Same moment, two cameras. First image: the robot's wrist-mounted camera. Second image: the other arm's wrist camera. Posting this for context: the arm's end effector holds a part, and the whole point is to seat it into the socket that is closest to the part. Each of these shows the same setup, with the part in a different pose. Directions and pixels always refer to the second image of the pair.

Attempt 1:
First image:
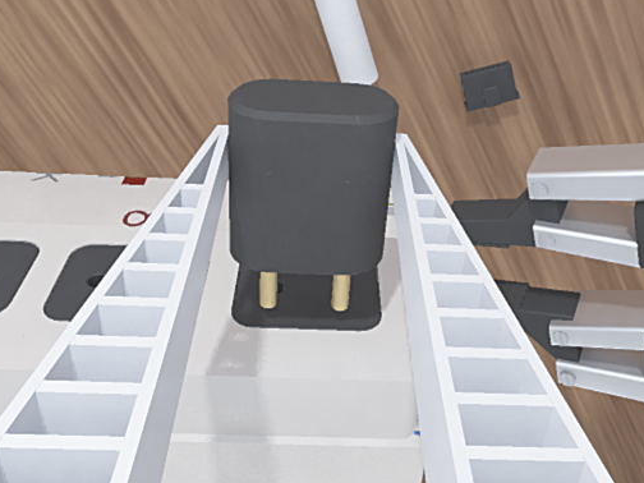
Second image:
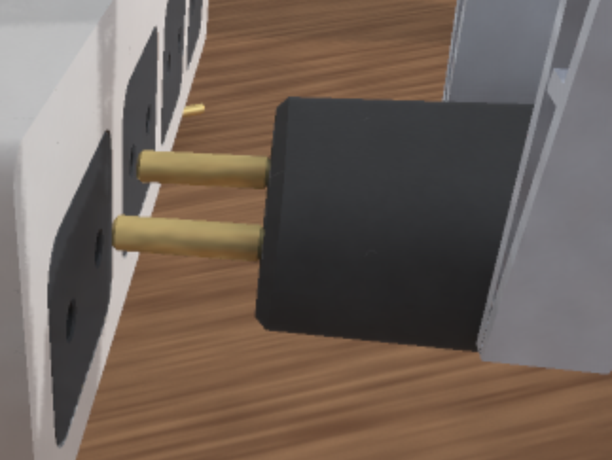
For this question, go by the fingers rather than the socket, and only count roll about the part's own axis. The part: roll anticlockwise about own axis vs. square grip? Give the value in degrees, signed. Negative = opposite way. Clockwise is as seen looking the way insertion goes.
0.0

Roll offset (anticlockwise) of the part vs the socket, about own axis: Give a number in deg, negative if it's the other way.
0.0

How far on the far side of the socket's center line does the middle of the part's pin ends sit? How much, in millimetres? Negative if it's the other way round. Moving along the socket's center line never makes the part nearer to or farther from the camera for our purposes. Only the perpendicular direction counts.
-6

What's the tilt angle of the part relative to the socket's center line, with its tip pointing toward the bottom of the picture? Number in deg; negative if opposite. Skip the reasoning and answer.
0.0
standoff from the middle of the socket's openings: 6 mm

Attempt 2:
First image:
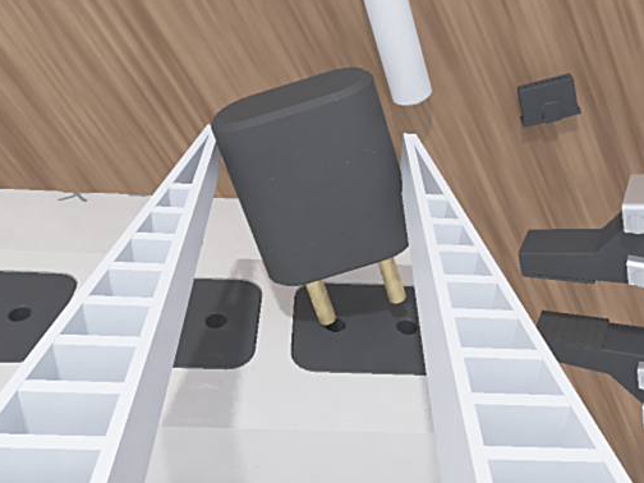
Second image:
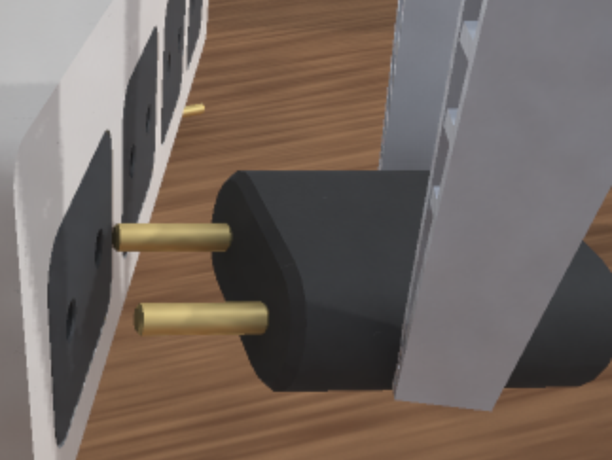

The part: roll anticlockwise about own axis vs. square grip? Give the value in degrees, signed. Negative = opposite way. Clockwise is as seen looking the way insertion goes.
+3.7

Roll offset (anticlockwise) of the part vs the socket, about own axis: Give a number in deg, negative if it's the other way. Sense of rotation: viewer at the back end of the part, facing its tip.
+4.8

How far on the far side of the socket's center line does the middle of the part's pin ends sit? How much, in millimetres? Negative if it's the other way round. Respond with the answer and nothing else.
+2

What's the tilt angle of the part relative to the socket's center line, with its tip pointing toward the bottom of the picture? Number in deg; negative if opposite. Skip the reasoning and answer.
+5.6
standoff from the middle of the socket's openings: 5 mm

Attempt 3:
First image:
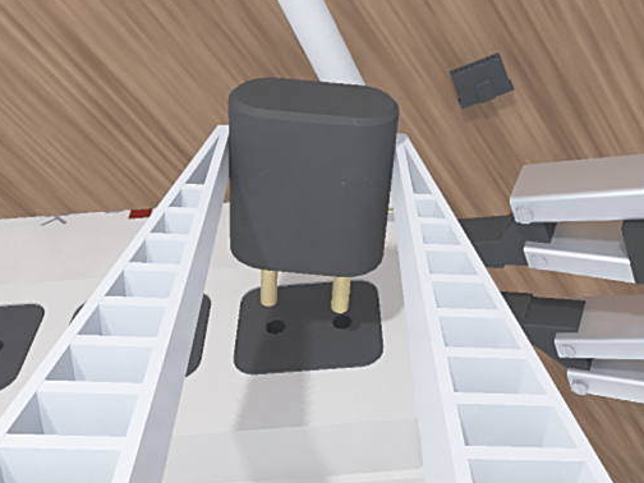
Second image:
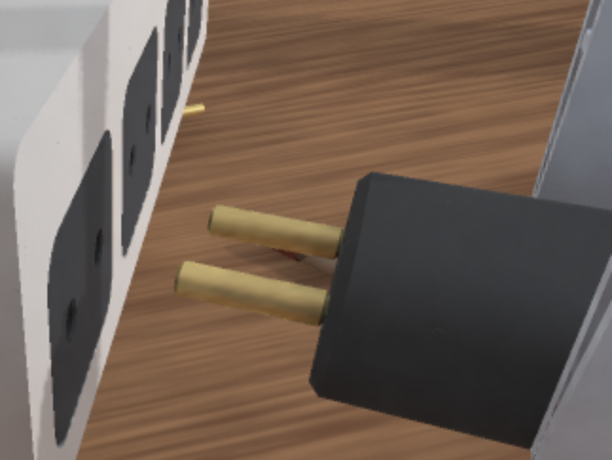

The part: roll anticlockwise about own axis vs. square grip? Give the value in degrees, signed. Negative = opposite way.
-4.8

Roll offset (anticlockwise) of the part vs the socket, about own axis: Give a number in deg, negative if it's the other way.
-5.6

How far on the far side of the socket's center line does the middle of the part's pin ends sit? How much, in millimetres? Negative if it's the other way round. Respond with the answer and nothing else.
-4

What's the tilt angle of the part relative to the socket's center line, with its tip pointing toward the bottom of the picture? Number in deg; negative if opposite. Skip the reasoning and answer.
-7.1
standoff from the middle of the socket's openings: 15 mm

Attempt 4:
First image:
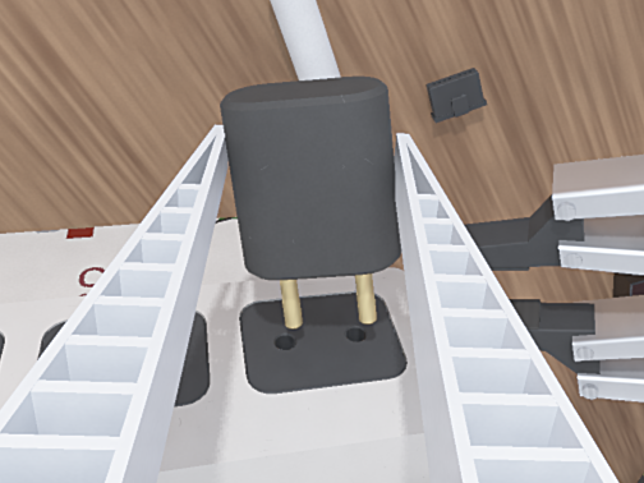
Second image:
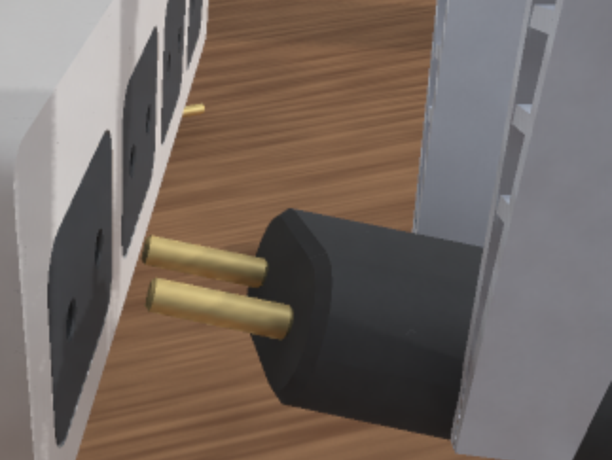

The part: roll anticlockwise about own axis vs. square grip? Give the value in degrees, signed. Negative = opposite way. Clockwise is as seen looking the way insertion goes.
-4.5

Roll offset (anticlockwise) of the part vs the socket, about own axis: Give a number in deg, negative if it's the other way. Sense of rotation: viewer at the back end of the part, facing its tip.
-14.8

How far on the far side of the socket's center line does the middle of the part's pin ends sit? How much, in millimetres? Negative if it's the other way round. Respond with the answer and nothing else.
-3

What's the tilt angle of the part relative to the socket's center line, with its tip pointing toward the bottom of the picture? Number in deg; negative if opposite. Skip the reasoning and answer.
-6.6
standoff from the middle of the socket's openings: 9 mm
